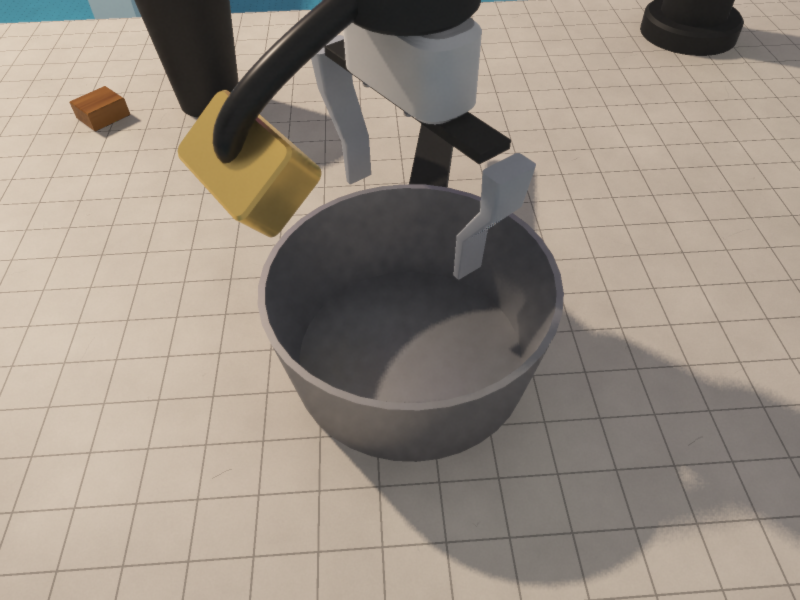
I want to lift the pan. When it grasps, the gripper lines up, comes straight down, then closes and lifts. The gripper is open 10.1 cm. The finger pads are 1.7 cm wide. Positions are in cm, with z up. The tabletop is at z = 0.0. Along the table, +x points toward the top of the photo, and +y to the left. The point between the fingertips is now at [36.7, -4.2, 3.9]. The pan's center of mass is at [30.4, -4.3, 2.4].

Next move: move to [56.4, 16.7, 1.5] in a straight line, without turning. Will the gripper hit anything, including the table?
Yes
